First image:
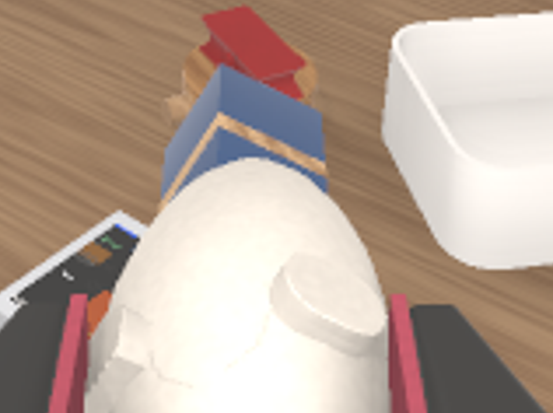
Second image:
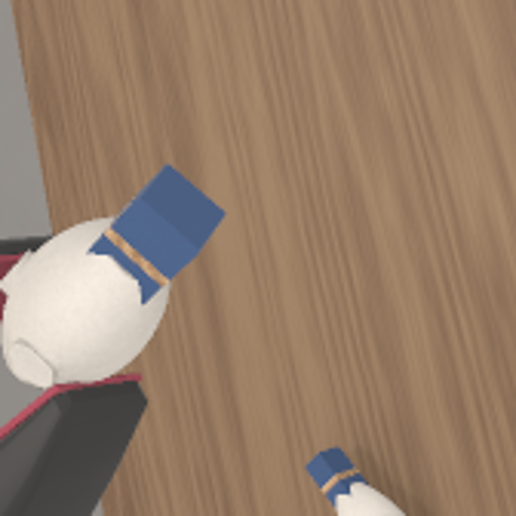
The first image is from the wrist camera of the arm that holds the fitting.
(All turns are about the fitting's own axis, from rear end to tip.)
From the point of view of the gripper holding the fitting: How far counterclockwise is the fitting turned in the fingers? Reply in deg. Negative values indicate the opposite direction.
-29

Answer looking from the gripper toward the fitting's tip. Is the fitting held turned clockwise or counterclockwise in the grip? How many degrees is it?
clockwise, 29°

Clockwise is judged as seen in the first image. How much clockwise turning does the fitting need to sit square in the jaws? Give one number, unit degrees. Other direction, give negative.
-29

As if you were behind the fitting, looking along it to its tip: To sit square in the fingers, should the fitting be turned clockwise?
no
